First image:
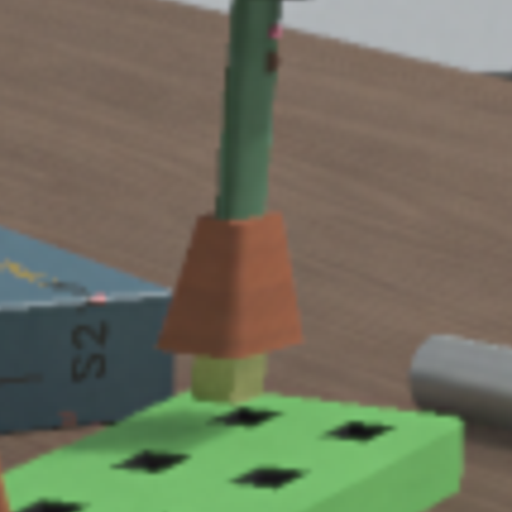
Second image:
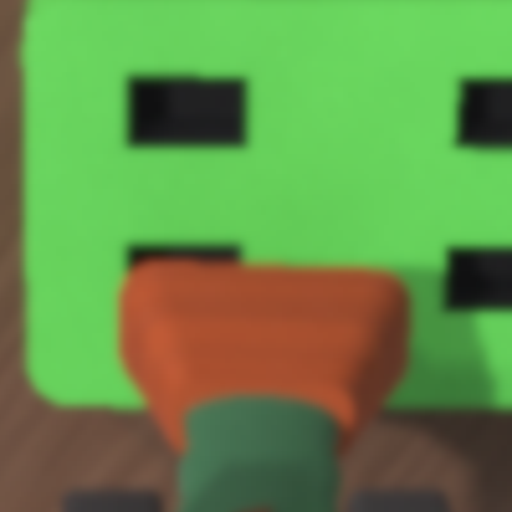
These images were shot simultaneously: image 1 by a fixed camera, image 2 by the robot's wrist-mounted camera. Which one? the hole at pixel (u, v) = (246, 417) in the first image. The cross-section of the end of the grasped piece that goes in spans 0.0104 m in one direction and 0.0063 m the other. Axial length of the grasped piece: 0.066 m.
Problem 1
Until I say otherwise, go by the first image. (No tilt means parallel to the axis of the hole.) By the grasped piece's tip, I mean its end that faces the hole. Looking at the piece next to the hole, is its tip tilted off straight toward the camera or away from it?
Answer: Its tip is tilted off toward the camera.
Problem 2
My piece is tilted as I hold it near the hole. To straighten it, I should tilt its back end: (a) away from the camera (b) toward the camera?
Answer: b
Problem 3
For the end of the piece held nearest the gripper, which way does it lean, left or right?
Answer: right
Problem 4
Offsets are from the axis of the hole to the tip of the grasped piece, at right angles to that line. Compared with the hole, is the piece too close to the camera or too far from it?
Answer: Too close
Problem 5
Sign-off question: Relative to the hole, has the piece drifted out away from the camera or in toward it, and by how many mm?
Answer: In toward the camera, 7.0 mm
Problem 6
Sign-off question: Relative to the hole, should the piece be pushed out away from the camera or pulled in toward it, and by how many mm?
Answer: Out away from the camera, 7.0 mm
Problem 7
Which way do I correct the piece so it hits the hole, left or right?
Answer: right
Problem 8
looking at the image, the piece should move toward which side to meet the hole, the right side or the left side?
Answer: the right side
